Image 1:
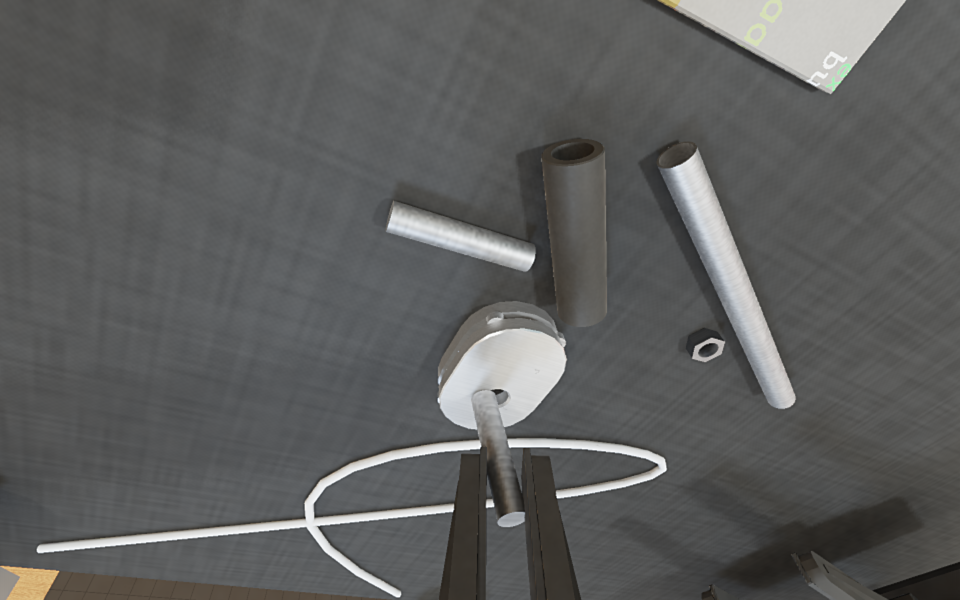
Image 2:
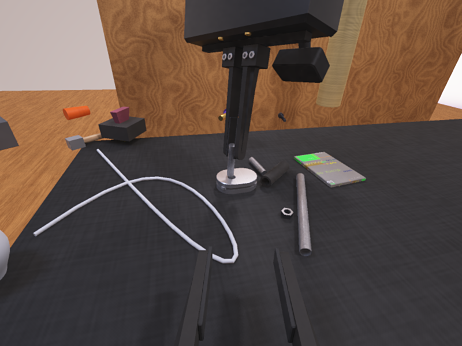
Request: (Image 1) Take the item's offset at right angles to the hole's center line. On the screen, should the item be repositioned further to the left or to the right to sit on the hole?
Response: It should be repositioned further to the right.
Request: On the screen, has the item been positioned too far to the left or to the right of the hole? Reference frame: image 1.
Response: It has been positioned too far to the left.
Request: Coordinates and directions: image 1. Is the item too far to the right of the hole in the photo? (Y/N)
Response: N
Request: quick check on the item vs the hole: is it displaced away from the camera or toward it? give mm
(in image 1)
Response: toward the camera, 2 mm
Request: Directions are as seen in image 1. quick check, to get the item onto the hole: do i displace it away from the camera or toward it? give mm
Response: away from the camera, 2 mm
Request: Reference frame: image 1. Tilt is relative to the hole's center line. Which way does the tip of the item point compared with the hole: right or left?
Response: Left
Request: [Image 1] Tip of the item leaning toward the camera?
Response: Yes
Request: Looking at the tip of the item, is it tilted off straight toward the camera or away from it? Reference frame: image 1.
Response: Toward
